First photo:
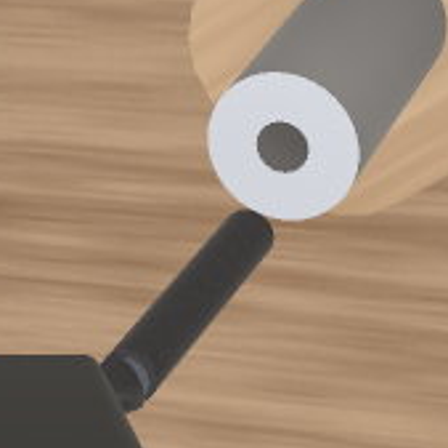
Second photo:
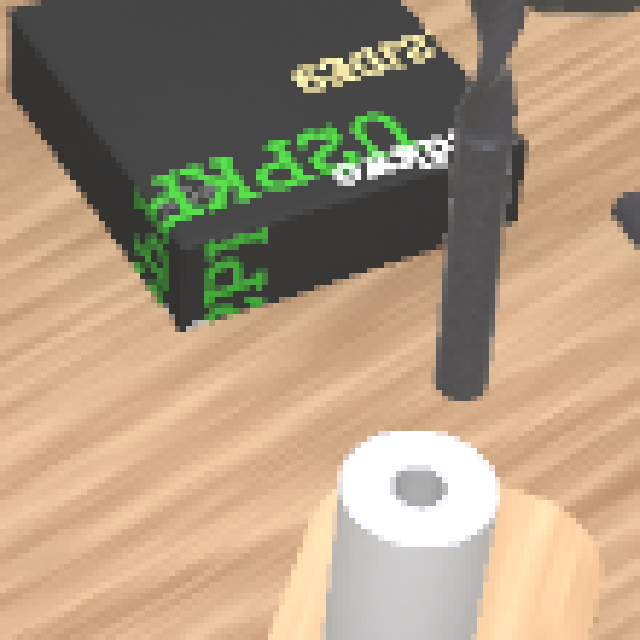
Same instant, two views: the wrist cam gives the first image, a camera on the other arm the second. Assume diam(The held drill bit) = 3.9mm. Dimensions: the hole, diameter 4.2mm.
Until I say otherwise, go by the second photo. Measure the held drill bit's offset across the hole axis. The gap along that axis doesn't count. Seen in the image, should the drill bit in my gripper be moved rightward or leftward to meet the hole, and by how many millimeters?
Leftward, 2.0 mm
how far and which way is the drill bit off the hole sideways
2.0 mm right
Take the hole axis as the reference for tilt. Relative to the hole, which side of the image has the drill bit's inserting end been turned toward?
Right
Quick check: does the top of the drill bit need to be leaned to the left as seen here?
No.
